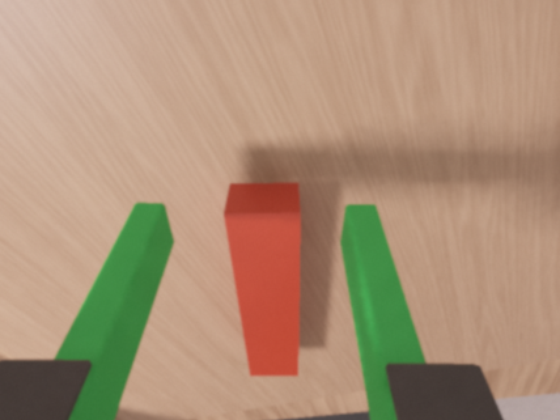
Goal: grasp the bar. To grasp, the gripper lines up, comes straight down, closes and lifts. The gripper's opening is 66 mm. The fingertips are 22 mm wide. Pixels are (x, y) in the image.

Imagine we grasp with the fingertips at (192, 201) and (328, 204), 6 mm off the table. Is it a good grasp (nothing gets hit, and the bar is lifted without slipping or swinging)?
Yes
